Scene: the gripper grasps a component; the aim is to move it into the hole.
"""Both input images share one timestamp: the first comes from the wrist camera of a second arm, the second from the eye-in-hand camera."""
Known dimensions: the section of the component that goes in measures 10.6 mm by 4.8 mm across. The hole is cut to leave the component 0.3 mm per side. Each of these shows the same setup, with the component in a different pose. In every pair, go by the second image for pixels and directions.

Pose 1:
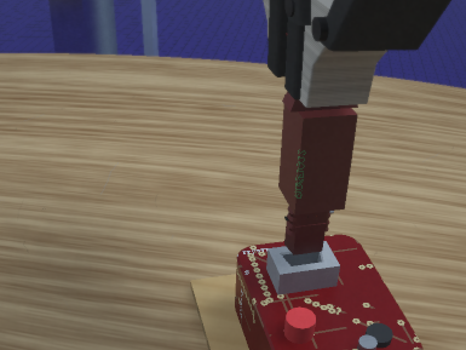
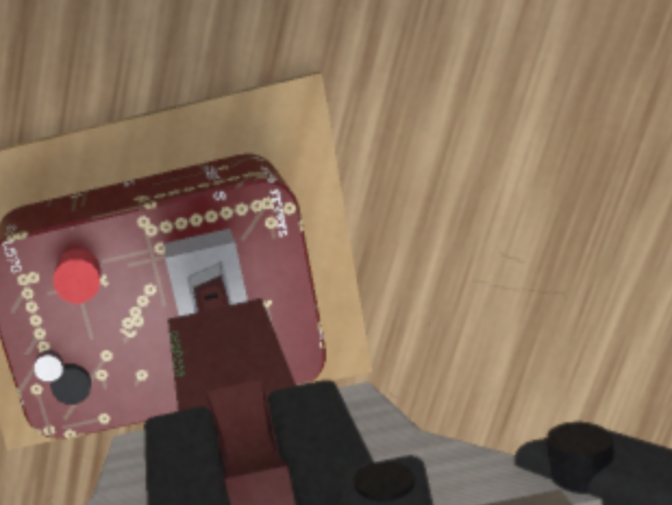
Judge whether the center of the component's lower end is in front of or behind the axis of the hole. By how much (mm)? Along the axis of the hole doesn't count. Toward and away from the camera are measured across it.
0.0 mm
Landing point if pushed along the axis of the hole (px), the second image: [211, 299]
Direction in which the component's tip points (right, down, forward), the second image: [0.00, -0.32, 0.95]

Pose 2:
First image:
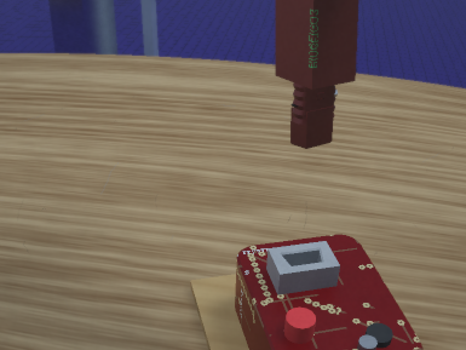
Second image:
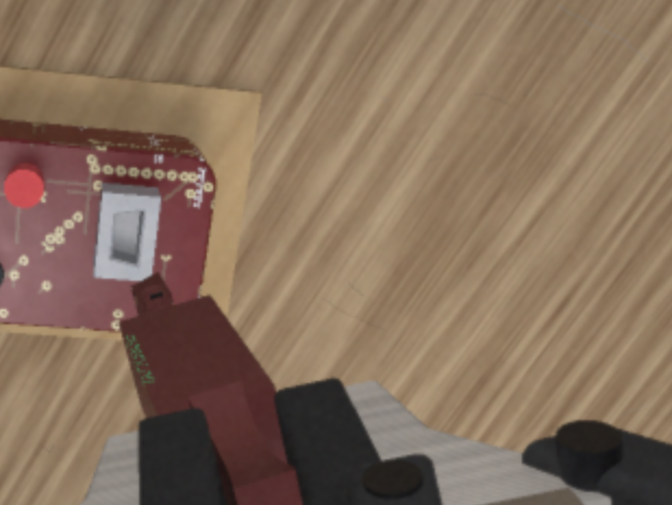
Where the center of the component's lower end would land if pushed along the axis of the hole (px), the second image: [134, 236]
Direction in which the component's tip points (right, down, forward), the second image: [-0.18, -0.34, 0.92]
